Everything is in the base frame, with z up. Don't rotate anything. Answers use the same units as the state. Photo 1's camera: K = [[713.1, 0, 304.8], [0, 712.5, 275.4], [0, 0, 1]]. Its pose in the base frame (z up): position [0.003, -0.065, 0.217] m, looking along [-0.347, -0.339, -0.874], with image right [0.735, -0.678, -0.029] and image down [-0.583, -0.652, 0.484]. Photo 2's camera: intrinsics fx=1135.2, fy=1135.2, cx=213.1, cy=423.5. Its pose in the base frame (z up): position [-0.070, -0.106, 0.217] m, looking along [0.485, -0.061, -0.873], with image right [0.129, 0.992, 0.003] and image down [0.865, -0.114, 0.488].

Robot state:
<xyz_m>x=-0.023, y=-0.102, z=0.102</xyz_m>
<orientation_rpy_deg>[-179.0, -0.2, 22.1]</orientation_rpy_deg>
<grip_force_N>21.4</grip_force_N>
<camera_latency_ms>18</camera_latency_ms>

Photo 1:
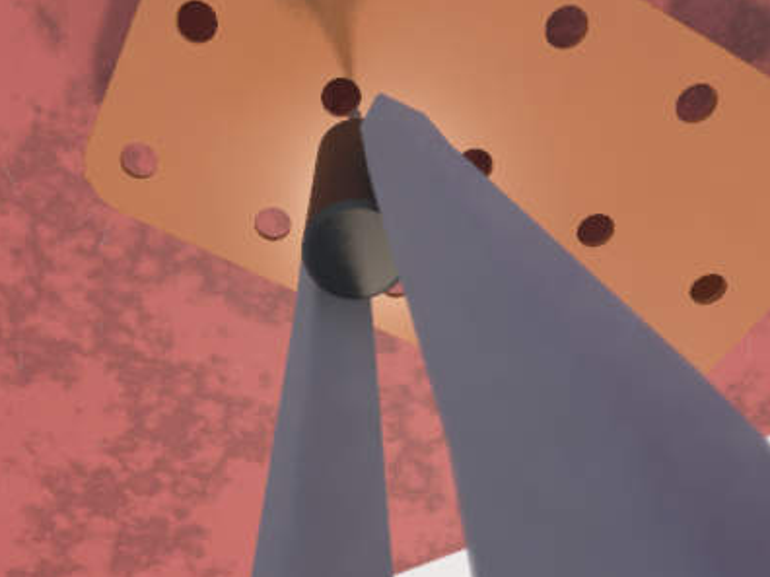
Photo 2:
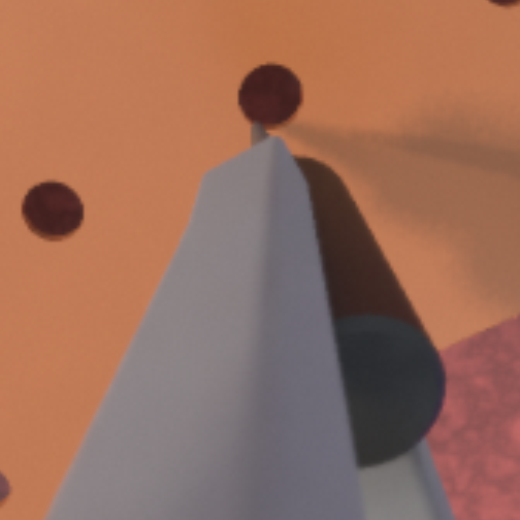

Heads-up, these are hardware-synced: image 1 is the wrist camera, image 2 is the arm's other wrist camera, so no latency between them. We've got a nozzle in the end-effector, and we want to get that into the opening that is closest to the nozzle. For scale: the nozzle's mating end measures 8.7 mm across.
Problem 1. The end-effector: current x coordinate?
-0.023
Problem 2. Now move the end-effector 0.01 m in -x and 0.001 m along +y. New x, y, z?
x=-0.033, y=-0.101, z=0.102
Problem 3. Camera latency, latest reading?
18 ms
